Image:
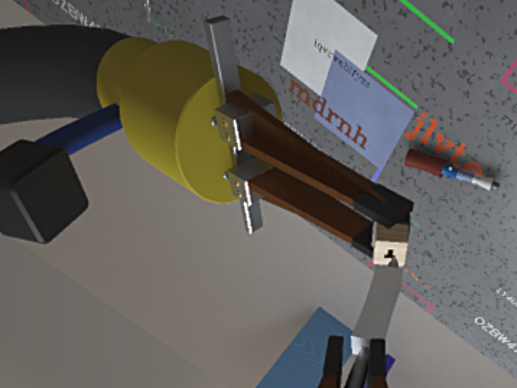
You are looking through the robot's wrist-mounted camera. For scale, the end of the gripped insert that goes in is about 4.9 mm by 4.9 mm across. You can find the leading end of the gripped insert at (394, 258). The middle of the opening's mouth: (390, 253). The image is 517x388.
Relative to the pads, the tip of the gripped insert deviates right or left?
Right
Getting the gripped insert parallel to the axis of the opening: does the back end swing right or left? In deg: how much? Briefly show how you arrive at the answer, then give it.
Tip at (394, 258)
50 mm back along its center line: (368, 340)
If it were straight, that would be at (394, 343)
The difference has a component of 25.3 px left
At about 2.49 px/mm, that's 25.3 / 2.49 = 10.2 mm
Its back end leans asin(10.2 / 50) = 12° that way, so its tip points right
Final answer: Right, 12°
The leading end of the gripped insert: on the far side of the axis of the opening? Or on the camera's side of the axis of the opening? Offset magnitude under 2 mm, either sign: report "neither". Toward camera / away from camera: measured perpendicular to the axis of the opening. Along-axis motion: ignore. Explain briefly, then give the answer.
Tip at (394, 258), opening at (390, 253)
Gap along the axis ≈ 6.2 mm
Pushed straight in, it lands at (394, 249)
Its miss has a component of 4.7 px towards the camera
Scale that way ≈ 1.55 px/mm
Offset = 4.7 / 1.55 = 3.0 mm
Final answer: Camera's side
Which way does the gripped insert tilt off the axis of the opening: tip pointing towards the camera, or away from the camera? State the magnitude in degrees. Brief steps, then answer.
If it were straight, the gripped insert would be seen about 43° from end-on
It's seen about 43° from end-on
Its back end leans 43 - 43 = 0°
Final answer: 0°
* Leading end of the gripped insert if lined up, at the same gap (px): (390, 262)
